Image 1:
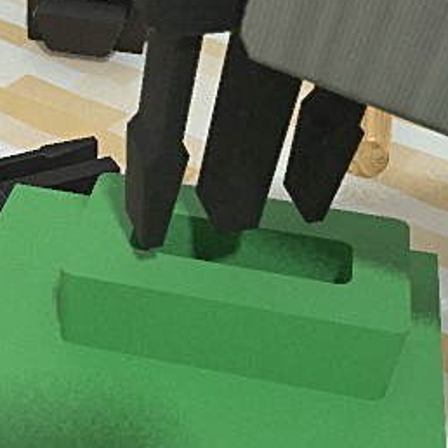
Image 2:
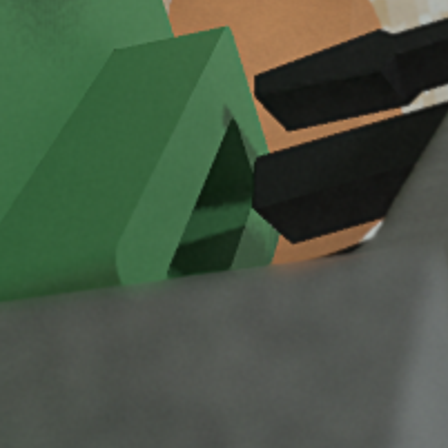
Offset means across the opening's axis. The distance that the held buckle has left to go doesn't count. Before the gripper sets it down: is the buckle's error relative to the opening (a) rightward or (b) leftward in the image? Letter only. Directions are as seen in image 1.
b
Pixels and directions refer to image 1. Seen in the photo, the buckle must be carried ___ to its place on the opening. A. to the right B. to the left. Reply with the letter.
A
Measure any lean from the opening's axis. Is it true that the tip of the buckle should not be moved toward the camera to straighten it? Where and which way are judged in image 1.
No
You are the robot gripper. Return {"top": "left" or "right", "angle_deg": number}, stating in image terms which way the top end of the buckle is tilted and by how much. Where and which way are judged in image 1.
{"top": "right", "angle_deg": 4}
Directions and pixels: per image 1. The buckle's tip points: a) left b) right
a
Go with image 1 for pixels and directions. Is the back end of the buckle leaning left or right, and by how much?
Right, 4°
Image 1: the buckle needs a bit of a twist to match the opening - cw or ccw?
cw
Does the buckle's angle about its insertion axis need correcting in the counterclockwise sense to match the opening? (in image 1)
No.
